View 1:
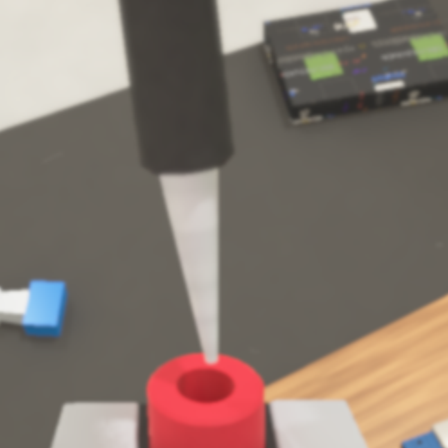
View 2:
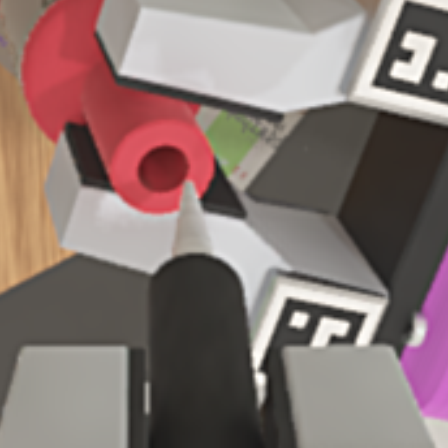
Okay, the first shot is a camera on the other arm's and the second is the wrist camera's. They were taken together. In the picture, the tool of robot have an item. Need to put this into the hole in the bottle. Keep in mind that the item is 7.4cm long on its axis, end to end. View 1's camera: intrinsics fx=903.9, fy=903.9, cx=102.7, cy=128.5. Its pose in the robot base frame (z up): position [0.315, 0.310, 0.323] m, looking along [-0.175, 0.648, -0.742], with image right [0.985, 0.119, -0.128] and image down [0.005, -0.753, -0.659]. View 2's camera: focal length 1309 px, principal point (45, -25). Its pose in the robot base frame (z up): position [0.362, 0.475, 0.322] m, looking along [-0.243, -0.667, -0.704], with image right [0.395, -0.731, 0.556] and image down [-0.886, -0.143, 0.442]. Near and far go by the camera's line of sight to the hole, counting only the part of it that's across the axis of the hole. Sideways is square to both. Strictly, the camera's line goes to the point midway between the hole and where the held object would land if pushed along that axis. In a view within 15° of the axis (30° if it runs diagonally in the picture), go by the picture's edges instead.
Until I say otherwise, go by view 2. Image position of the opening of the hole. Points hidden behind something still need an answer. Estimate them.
(163, 169)

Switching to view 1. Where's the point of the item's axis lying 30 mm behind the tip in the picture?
(177, 84)

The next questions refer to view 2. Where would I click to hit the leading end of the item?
(188, 185)

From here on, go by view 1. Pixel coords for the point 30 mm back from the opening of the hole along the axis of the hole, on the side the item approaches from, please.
(200, 131)

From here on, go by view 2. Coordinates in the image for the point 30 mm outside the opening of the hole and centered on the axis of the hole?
(230, 306)

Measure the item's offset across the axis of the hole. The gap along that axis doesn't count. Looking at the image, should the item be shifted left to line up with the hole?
Yes

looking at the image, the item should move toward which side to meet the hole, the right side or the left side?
the left side

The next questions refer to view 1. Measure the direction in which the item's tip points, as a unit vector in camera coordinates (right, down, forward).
[0.13, 0.98, 0.15]

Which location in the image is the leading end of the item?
(211, 360)

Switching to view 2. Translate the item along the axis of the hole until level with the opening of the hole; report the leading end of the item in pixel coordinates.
(179, 167)

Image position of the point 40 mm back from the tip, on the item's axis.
(203, 407)

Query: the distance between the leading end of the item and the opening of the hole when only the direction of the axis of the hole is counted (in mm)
4.5 mm

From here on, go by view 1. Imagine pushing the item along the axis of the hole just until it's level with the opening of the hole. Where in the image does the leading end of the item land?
(212, 395)

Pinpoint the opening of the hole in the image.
(205, 385)

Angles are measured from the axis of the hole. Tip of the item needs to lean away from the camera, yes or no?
Yes

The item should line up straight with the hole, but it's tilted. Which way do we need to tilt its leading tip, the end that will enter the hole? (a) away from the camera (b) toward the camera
a
